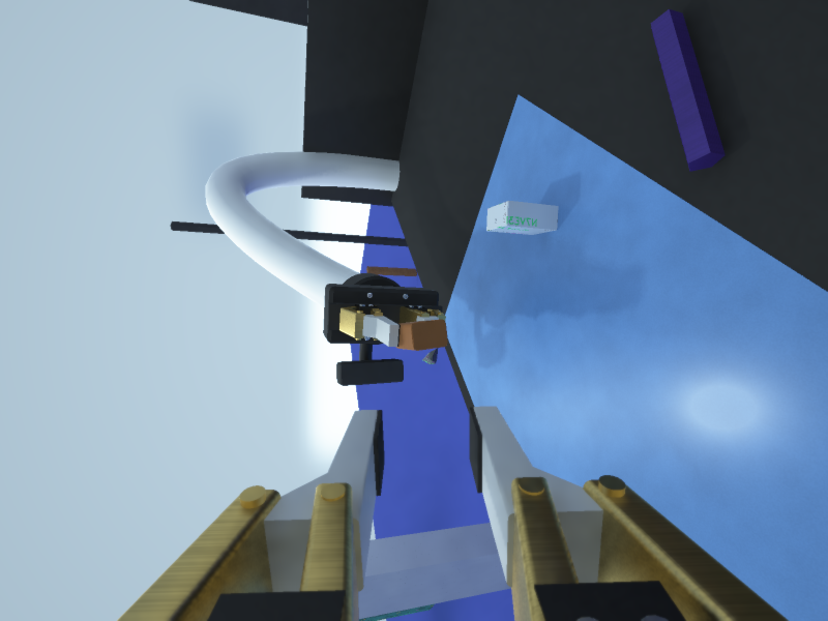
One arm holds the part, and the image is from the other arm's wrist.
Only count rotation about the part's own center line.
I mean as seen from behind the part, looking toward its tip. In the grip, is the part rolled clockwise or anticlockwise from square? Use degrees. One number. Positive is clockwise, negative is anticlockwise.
7.2
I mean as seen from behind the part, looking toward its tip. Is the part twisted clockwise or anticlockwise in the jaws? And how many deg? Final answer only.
7.2° clockwise
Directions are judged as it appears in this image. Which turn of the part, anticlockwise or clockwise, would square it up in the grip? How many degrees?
7.2° clockwise
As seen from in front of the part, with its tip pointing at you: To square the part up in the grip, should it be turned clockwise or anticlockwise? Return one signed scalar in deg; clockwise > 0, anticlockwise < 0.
7.2
